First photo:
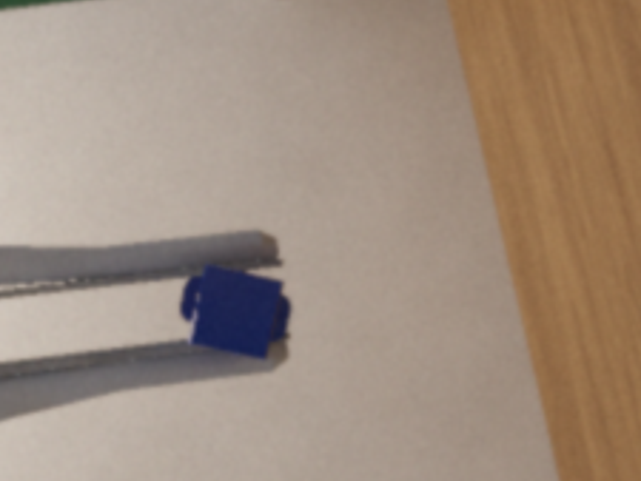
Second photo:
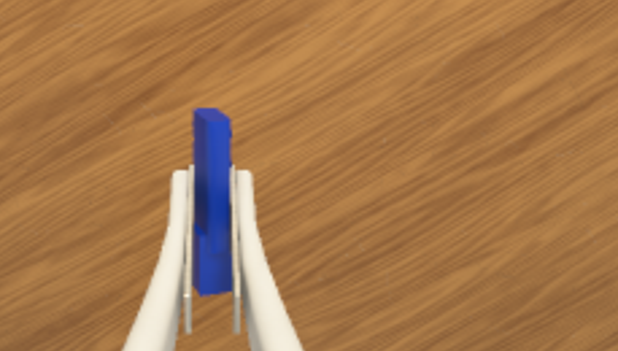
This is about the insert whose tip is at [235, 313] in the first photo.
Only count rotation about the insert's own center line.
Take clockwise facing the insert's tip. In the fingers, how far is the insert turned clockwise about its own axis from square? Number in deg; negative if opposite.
+19
